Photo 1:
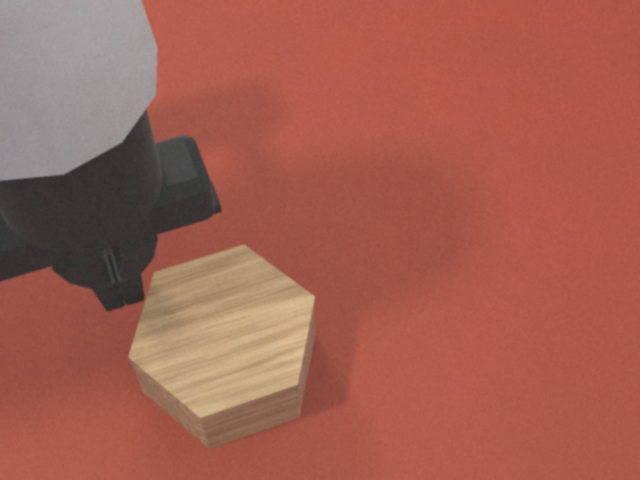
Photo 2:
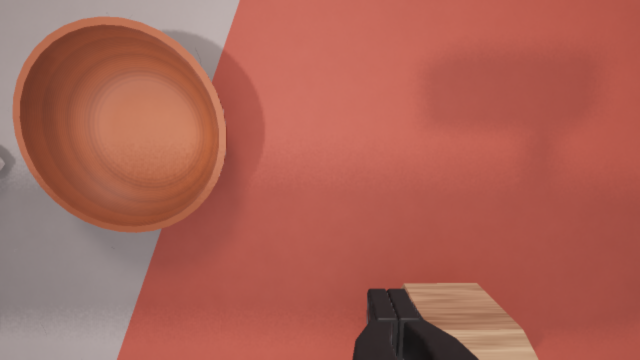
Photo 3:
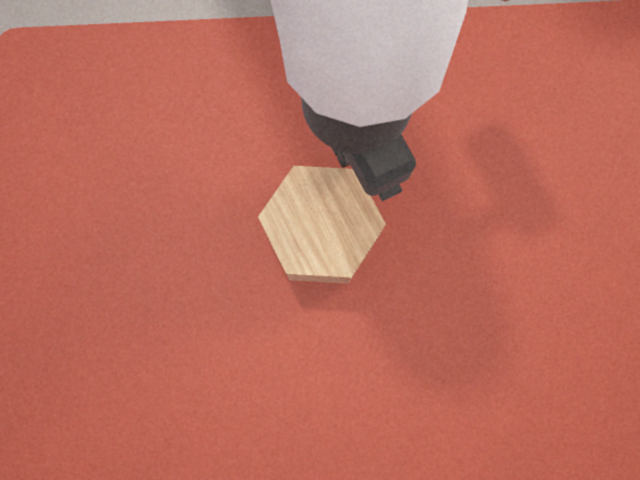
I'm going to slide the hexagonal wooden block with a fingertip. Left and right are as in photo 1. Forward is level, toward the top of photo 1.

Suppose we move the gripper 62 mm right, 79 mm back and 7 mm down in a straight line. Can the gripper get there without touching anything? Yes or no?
No
